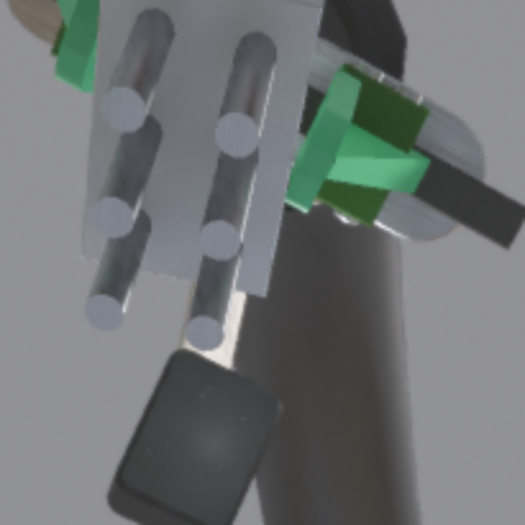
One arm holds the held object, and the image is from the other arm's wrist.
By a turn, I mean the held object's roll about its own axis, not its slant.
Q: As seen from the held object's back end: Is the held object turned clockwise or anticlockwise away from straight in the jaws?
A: clockwise
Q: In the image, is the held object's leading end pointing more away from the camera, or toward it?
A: toward
